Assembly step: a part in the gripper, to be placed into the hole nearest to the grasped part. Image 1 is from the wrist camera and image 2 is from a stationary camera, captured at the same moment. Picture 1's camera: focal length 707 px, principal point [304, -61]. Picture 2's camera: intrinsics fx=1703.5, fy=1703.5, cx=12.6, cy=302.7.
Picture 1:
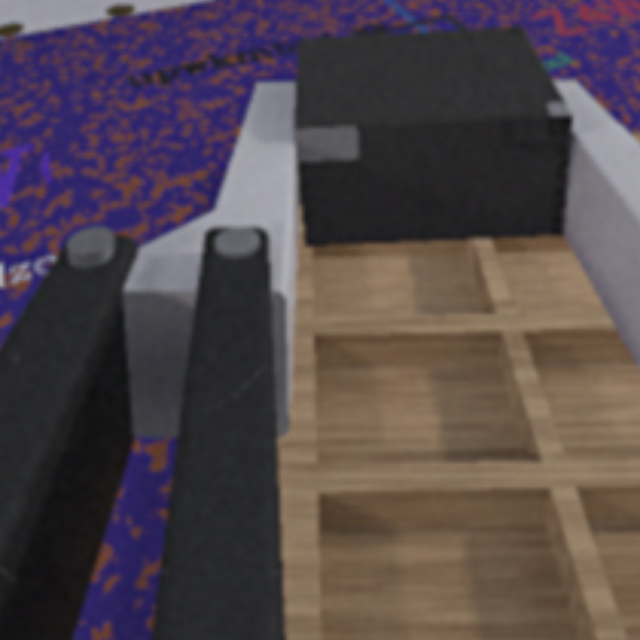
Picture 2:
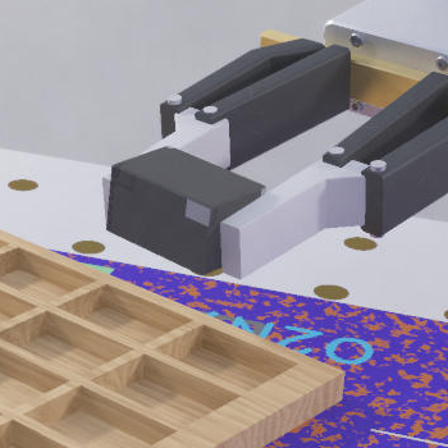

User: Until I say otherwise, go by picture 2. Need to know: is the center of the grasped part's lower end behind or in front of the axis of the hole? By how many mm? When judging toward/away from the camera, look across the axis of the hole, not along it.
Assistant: 0 mm
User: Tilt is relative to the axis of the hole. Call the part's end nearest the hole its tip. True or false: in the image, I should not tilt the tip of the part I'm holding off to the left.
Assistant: True
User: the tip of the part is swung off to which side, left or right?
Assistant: left
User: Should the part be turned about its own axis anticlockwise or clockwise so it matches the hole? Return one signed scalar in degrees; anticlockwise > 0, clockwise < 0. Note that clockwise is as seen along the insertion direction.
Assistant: 1.3
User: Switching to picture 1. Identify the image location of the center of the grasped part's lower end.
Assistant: [421, 186]
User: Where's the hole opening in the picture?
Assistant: [417, 392]
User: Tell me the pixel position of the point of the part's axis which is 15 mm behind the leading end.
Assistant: [420, 110]
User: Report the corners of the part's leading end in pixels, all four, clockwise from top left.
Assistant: [310, 146], [515, 136], [557, 236], [309, 246]
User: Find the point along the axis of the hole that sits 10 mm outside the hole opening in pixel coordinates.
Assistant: [419, 354]
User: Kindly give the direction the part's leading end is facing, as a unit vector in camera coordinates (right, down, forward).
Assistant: [0.07, 0.93, 0.36]
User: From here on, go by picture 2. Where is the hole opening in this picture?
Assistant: [164, 388]
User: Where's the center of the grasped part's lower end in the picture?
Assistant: [181, 242]
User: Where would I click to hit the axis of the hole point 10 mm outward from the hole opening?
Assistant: [166, 360]
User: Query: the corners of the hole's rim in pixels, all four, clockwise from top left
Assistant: [89, 380], [144, 353], [240, 396], [186, 426]
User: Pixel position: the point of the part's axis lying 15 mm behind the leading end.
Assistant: [186, 197]
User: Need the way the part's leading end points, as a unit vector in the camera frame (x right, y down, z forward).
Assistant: [-0.06, 0.88, 0.47]
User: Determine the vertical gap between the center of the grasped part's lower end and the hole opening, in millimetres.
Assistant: 50 mm
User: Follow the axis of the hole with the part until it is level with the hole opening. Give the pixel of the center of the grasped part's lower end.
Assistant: [172, 388]
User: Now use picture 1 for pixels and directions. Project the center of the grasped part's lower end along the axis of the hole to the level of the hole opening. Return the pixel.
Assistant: [411, 400]
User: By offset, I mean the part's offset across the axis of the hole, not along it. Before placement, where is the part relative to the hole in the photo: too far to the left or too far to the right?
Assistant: It's too far to the left.
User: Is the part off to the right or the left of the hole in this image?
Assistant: The left
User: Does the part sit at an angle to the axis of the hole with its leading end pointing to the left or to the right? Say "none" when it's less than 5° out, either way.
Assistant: none
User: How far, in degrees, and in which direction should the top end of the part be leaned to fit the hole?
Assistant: 2.9° to the right
